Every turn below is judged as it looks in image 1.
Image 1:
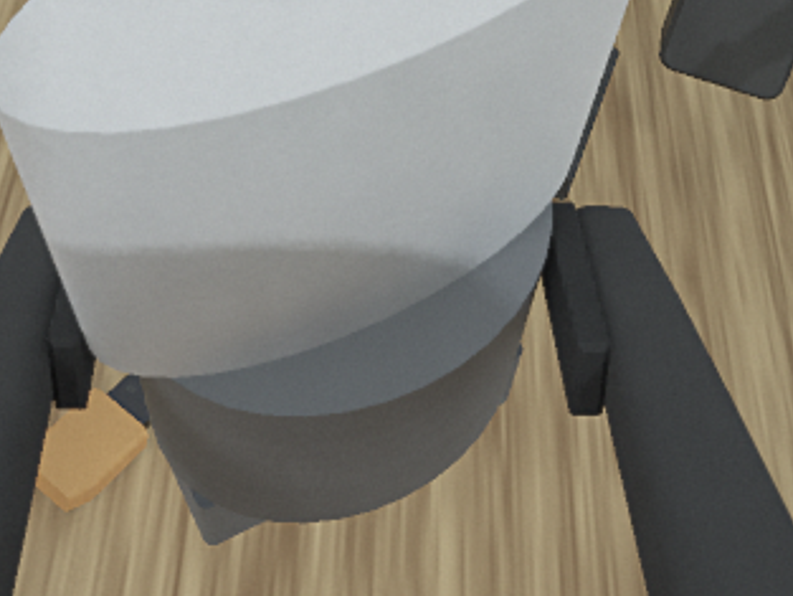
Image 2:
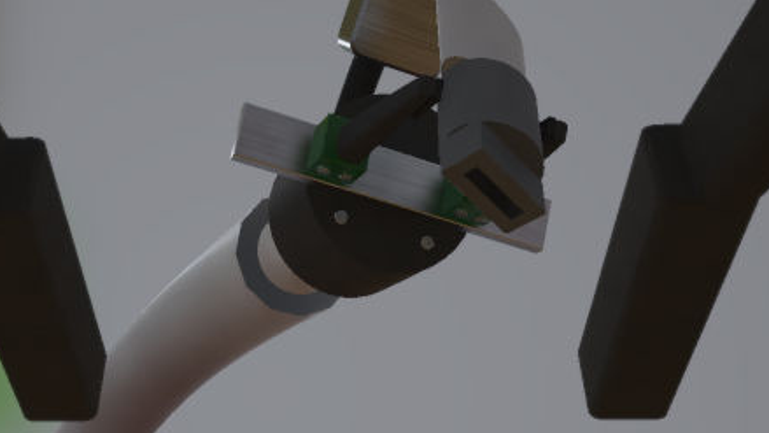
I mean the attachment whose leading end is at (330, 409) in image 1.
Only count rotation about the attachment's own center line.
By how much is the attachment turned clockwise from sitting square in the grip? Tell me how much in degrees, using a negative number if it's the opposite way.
-27
